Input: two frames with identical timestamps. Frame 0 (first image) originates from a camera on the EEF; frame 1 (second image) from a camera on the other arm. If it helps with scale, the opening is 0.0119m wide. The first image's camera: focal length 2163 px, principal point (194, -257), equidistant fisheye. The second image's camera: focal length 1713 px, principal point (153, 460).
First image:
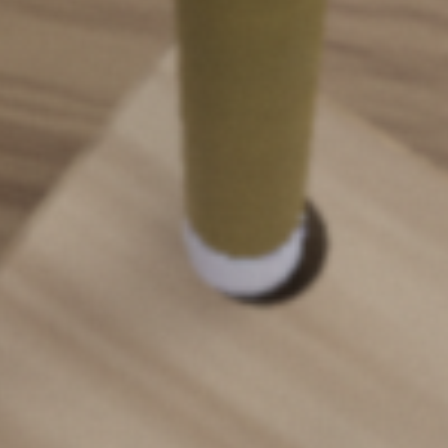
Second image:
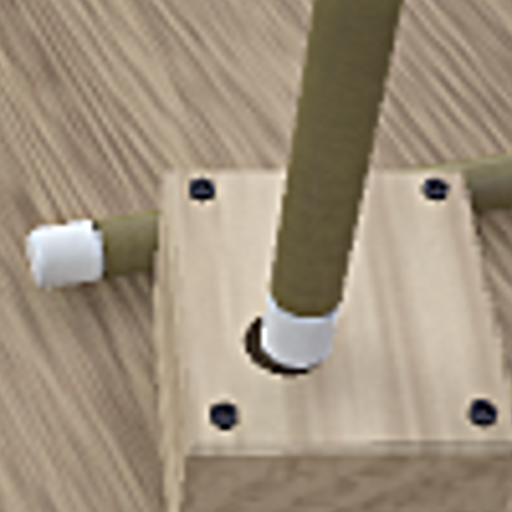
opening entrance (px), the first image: (262, 243)
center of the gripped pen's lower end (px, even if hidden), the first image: (243, 243)
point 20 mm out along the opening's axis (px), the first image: (266, 171)
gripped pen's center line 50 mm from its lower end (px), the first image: (249, 28)
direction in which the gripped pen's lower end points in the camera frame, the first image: [0.01, 0.50, 0.86]
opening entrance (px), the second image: (285, 343)
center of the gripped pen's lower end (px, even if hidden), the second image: (296, 344)
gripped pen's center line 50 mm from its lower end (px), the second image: (346, 68)
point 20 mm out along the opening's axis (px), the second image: (302, 244)
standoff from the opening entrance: 1.1 mm
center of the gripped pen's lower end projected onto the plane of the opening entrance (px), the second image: (295, 349)
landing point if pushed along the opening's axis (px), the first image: (243, 246)
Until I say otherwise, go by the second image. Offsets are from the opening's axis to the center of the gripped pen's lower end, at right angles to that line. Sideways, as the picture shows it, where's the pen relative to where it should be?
Too far right
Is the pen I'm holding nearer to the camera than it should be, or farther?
It's nearer than it should be.
